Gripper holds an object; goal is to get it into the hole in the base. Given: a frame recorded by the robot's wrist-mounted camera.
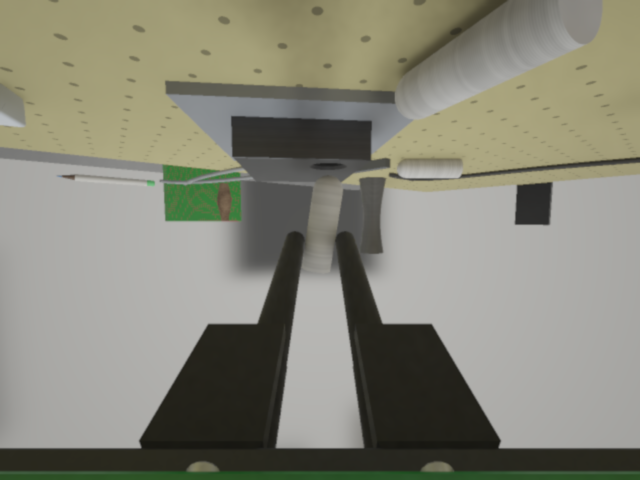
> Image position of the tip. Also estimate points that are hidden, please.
[330, 175]
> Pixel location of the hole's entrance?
[328, 166]
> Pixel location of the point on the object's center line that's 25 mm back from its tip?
[323, 221]
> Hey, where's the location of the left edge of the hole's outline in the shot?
[312, 166]
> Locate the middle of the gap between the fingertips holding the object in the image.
[319, 239]
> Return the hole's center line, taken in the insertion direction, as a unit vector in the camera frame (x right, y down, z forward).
[0.00, -1.00, -0.08]
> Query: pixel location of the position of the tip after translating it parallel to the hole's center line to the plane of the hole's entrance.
[330, 166]
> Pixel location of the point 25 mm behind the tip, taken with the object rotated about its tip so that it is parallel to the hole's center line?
[330, 221]
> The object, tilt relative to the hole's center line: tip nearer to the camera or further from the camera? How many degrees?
3° nearer
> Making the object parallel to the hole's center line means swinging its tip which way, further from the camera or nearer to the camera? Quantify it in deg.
3° further
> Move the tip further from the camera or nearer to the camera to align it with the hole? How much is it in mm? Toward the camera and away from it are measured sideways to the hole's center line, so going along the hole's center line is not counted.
Unclear from this view: somewhere between 9 mm nearer and 4 mm further. A closer look or another angle would help.
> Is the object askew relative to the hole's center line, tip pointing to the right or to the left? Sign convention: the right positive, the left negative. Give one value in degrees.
+9
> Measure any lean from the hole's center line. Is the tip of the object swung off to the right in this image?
Yes.
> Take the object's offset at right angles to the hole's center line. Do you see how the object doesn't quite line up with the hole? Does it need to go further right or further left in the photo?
It needs to go further left.
